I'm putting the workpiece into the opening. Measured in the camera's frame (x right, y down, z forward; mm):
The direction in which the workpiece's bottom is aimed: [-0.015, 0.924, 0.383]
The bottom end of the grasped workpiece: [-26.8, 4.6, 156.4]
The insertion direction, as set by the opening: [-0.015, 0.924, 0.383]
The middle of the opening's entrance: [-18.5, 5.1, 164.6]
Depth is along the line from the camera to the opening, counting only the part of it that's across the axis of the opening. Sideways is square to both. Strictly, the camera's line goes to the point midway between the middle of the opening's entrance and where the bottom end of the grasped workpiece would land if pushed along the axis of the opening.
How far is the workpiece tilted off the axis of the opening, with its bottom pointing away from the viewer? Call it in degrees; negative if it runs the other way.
0
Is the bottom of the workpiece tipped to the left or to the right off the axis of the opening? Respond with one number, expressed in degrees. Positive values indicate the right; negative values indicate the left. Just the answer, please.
0
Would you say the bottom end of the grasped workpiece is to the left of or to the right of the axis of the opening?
left
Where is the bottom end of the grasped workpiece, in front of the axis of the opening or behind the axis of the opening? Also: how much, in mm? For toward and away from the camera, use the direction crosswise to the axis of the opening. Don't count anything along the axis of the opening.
6.0 mm in front
